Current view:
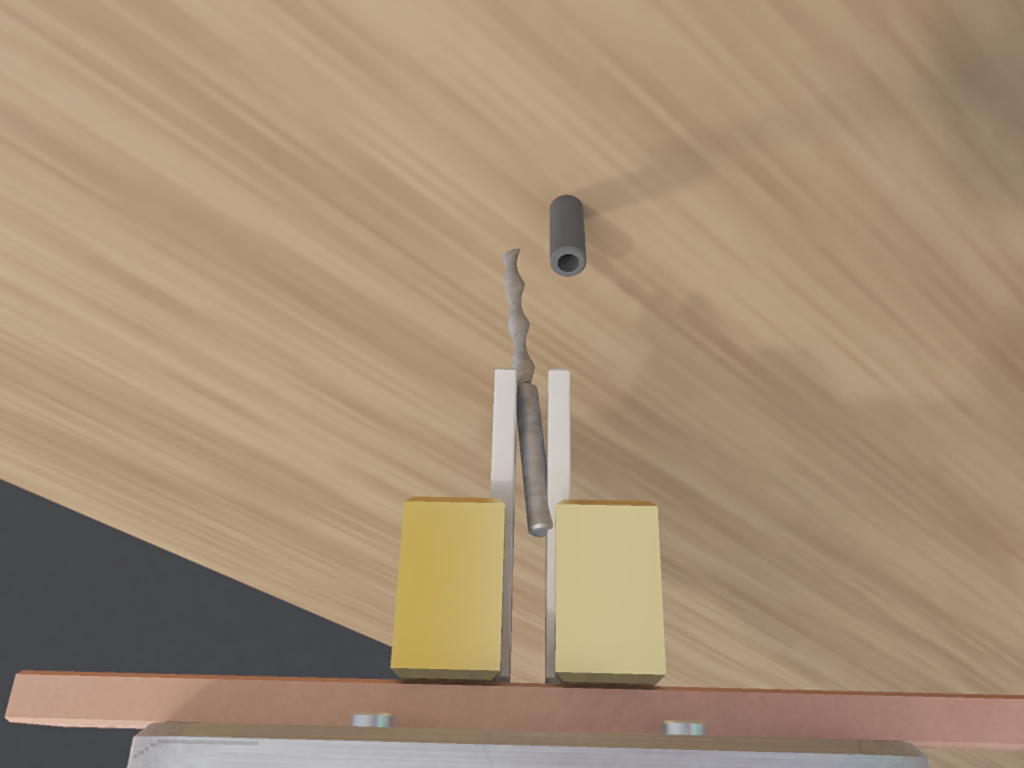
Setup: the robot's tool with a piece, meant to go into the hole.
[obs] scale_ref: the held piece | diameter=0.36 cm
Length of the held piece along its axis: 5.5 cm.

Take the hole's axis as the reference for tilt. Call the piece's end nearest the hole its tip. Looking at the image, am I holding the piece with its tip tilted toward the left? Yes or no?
Yes
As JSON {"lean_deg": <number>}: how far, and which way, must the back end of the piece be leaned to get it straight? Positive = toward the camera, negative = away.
{"lean_deg": 9}
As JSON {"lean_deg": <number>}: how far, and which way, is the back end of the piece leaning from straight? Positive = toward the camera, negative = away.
{"lean_deg": -9}
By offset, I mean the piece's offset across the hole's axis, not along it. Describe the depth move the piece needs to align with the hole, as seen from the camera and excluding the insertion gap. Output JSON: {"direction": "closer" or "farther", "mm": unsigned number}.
{"direction": "farther", "mm": 2}
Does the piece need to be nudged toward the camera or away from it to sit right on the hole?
Away from it
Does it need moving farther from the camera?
Yes.
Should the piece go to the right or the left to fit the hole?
It should go to the right.
